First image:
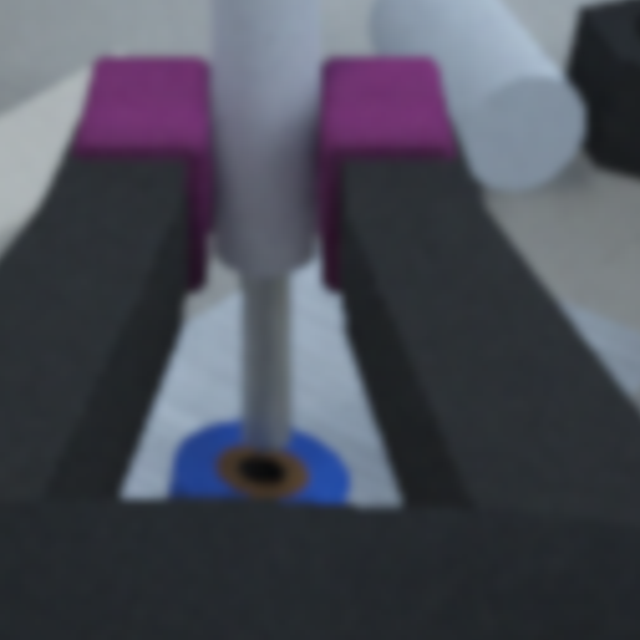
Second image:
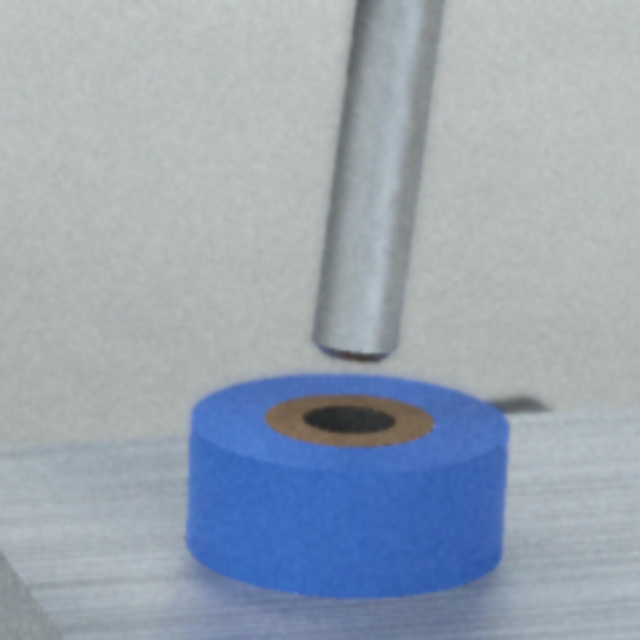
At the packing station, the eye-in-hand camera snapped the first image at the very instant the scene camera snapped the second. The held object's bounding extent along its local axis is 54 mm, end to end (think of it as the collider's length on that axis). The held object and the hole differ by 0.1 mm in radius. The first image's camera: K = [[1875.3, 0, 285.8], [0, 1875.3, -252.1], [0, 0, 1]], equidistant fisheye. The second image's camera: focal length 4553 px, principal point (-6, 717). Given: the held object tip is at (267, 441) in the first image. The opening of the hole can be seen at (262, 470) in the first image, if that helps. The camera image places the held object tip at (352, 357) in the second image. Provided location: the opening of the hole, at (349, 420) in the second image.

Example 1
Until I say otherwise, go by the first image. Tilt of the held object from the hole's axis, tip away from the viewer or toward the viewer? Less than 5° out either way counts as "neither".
neither

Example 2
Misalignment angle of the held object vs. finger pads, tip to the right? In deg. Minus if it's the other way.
0

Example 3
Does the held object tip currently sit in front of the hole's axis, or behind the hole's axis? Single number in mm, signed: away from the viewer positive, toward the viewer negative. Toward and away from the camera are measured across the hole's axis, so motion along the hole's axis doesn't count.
0

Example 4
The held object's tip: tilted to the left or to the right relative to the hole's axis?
right

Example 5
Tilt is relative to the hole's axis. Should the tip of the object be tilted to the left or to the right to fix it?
The tip should be tilted to the left.
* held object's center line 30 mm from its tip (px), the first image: (265, 108)
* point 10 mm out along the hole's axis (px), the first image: (281, 370)
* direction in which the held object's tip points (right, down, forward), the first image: [0.00, 0.97, 0.25]
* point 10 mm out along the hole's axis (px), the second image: (358, 206)
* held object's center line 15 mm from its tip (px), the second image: (397, 25)
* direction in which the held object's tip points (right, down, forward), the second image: [-0.11, 0.96, 0.26]
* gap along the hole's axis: 3 mm
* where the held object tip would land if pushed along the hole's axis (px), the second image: (349, 420)
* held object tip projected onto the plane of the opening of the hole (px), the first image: (261, 471)

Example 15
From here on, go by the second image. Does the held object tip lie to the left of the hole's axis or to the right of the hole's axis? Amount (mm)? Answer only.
0 mm

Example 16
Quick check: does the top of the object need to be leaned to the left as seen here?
Yes.

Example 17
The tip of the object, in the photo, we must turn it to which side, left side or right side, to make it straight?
right
